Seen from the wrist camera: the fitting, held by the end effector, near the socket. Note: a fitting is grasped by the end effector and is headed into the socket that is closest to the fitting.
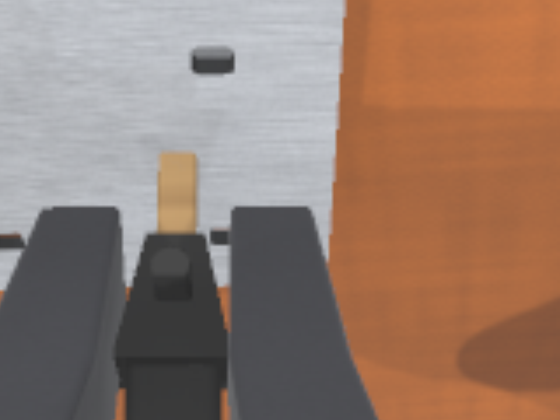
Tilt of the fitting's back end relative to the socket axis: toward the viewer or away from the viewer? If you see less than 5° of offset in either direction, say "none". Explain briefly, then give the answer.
Tip at (178, 161)
20 mm back along its center line: (174, 340)
If it were straight, that would be at (173, 337)
The difference has a component of 3.8 px away from the viewer
At about 4.43 px/mm, that's 3.8 / 4.43 = 0.9 mm
Its back end leans asin(0.9 / 20) = 3° that way, so its tip points toward the viewer
Final answer: none
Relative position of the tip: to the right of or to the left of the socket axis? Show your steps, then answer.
Tip at (178, 161), socket at (212, 61)
Gap along the axis ≈ 11.3 mm
Pushed straight in, it lands at (181, 74)
Its miss has a component of 30.7 px to the left
Scale that way ≈ 9.31 px/mm
Offset = 30.7 / 9.31 = 3.3 mm
Final answer: Left
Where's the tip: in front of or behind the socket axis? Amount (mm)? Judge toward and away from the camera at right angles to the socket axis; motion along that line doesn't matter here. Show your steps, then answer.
Tip at (178, 161), socket at (212, 61)
Gap along the axis ≈ 11.3 mm
Pushed straight in, it lands at (181, 74)
Its miss has a component of 14.2 px away from the viewer
Scale that way ≈ 5.72 px/mm
Offset = 14.2 / 5.72 = 2.5 mm
Final answer: 2.5 mm behind
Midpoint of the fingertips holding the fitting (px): (177, 270)
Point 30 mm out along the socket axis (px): (208, 313)
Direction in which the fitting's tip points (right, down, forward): [-0.01, -0.92, 0.40]
